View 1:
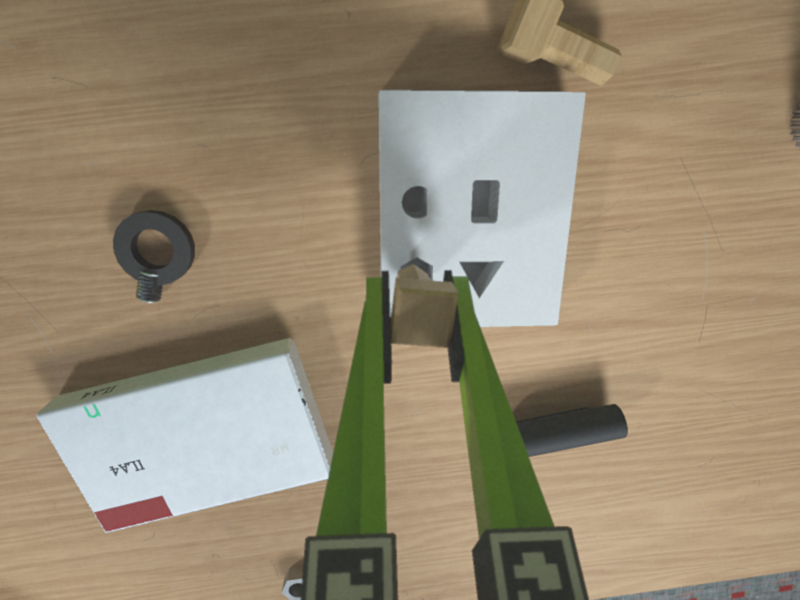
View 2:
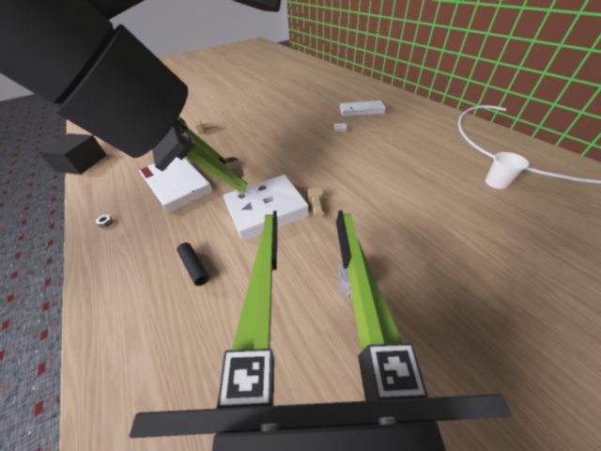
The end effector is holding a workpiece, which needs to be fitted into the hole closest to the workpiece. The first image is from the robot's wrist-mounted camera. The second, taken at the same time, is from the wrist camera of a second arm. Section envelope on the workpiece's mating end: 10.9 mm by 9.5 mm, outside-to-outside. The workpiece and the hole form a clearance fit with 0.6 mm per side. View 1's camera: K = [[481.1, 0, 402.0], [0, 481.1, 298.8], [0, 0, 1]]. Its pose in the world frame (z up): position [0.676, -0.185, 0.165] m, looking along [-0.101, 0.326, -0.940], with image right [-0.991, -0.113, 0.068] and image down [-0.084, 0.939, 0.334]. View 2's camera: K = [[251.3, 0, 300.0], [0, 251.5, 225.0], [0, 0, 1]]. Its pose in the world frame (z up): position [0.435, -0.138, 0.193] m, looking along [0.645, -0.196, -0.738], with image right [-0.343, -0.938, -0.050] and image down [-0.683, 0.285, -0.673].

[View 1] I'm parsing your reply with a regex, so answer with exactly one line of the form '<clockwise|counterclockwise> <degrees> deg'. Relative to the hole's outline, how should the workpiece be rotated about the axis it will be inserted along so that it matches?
counterclockwise 7 deg

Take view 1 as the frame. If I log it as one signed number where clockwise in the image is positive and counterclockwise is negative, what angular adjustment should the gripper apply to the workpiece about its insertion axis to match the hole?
-7°

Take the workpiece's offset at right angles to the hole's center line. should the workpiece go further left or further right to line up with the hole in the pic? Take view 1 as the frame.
further right

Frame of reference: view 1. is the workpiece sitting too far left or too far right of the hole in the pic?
too far left
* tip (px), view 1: [411, 280]
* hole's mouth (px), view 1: [416, 275]
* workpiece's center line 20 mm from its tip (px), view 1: [418, 301]
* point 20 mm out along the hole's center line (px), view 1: [423, 295]
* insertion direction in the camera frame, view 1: [-0.07, -0.33, 0.94]
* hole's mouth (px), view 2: [242, 195]
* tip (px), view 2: [240, 191]
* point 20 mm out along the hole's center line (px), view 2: [238, 180]
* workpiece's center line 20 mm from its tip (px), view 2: [236, 176]
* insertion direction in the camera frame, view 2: [0.05, 0.67, 0.74]
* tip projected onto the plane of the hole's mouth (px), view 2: [241, 194]
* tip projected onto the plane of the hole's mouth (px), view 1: [410, 276]

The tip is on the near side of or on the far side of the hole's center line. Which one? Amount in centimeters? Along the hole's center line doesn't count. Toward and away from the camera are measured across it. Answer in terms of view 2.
0.21 cm to the far side

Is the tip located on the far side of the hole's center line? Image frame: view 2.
yes
